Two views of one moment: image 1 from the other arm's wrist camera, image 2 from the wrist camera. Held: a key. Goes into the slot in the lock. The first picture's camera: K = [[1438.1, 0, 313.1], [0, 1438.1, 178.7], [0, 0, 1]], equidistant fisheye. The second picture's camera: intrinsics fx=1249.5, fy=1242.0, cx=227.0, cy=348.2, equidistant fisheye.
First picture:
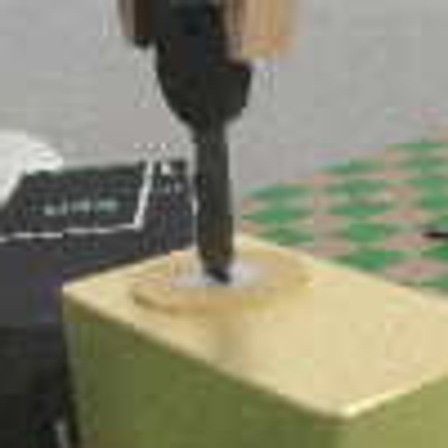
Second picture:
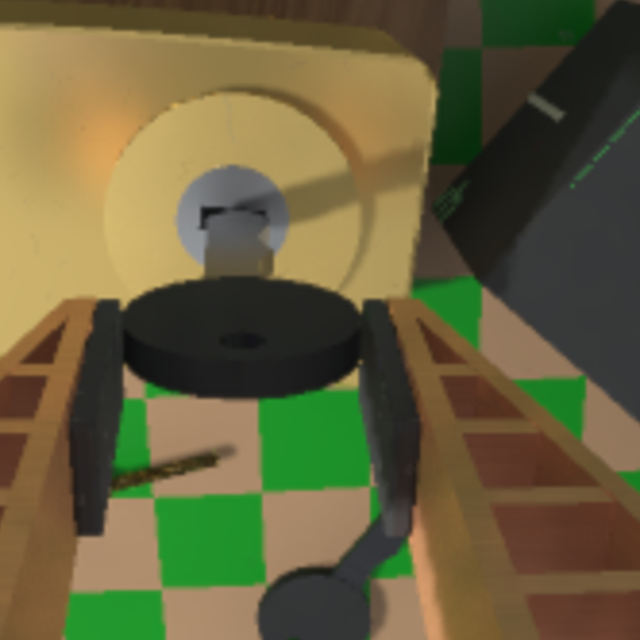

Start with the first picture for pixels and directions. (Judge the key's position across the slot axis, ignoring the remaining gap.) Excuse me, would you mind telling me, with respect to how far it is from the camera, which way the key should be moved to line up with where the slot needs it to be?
Nearer the camera
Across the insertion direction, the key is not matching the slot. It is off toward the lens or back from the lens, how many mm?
Back from the lens, 0.7 mm.
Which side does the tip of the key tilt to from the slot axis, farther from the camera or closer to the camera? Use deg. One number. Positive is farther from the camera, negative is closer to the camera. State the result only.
-1
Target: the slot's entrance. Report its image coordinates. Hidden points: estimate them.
(218, 275)
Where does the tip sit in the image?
(216, 273)
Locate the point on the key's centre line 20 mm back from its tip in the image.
(208, 161)
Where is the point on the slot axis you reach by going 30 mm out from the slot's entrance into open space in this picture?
(202, 106)
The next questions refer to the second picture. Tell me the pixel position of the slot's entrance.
(232, 220)
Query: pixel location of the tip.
(239, 221)
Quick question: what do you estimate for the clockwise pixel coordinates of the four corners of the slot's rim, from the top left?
(201, 205), (265, 211), (263, 235), (199, 229)
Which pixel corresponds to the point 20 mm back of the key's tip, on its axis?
(240, 274)
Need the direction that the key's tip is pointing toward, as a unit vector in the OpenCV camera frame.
[0.00, -0.37, 0.93]
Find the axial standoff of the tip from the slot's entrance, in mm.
0.2
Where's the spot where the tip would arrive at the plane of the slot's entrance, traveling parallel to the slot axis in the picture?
(239, 221)
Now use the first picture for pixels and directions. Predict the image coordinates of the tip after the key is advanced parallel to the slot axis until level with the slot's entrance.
(216, 274)
